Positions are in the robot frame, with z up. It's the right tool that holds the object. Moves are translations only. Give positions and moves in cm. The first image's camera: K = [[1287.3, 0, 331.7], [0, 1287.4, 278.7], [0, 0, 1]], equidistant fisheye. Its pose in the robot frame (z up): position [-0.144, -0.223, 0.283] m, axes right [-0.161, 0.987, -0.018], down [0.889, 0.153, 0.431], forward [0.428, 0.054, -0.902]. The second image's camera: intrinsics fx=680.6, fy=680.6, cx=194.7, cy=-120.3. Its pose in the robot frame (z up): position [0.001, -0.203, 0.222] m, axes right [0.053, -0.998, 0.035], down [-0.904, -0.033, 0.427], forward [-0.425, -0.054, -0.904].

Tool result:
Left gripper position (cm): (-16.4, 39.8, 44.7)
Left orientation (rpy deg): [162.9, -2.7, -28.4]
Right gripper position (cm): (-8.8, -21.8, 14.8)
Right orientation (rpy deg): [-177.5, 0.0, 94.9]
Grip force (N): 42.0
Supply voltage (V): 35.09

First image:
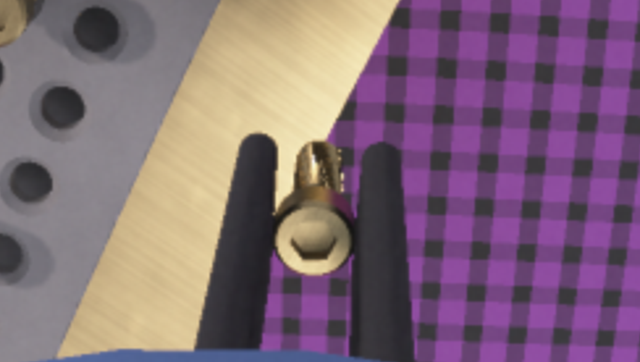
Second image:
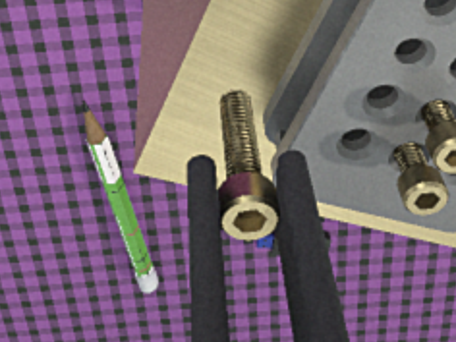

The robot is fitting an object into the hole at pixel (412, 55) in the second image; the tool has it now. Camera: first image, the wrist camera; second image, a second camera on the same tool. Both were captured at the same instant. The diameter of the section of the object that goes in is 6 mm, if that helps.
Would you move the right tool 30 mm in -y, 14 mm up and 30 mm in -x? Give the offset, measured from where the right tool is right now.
(-3.0, -3.0, 1.4)

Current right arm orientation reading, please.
[-177.5, 0.0, 94.9]

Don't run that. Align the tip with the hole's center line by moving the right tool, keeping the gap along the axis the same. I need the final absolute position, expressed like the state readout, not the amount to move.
(-8.6, -25.4, 14.8)
